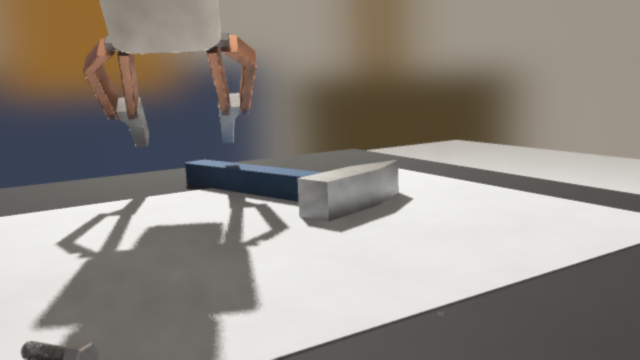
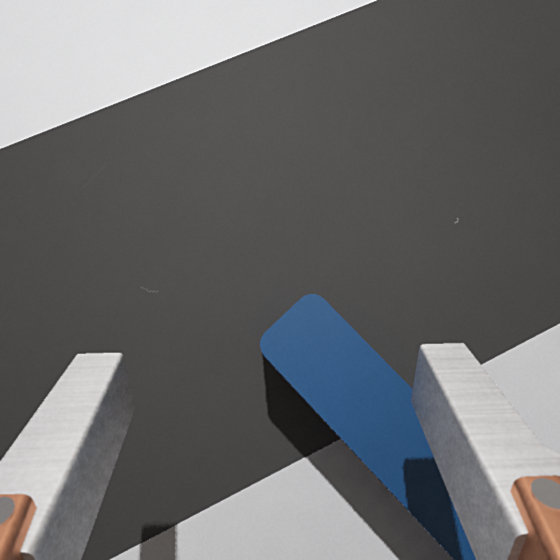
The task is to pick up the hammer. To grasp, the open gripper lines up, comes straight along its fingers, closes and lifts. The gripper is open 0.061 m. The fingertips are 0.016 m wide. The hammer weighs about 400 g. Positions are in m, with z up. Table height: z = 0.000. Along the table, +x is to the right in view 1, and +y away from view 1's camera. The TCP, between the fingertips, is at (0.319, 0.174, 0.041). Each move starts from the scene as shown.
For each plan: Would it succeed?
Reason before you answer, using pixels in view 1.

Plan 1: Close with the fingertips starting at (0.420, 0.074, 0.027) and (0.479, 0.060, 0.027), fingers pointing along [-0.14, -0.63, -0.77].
Open fingertips: (302, 168) and (393, 168)
Their height above the table: 0.027 m
Way in: clear.
The fingers overlap it by 0.003 m from their tips.
They meet a corner or a slope.
That's too steep for friction to hold.
Answer: No.

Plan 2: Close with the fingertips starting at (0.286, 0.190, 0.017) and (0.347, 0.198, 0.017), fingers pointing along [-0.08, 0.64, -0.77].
Open fingertips: (154, 164) and (225, 160)
Their height above the table: 0.017 m
Way in: clear.
The fingers overlap it by 0.009 m from their tips.
They meet a corner or a slope.
That's too steep for friction to hold.
Answer: No.
